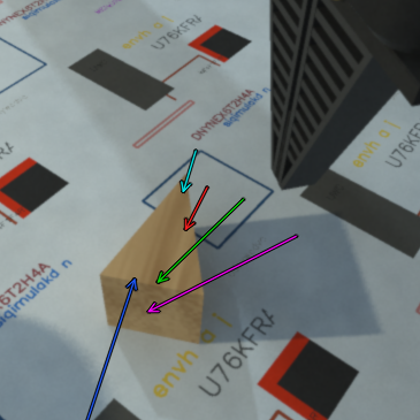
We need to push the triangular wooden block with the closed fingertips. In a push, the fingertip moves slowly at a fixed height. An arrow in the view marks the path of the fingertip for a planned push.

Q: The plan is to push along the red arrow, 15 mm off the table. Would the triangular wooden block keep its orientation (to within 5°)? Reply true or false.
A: false
